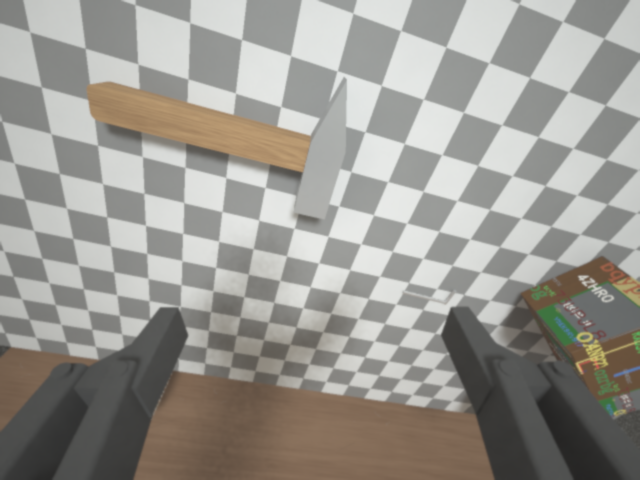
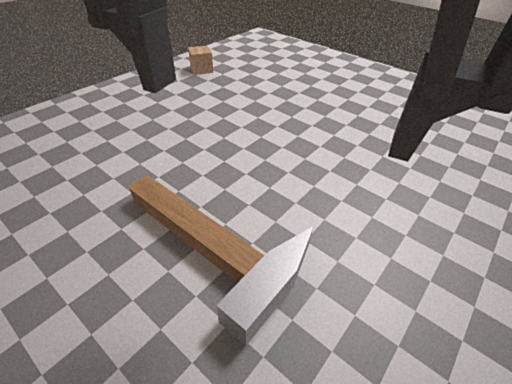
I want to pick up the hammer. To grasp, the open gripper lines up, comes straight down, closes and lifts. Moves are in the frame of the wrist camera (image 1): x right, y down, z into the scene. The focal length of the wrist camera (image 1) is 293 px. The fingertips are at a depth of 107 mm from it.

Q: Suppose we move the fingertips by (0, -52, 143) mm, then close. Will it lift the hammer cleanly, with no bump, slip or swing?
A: No.

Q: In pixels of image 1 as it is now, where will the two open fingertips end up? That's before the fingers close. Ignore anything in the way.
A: (262, 214) and (374, 214)
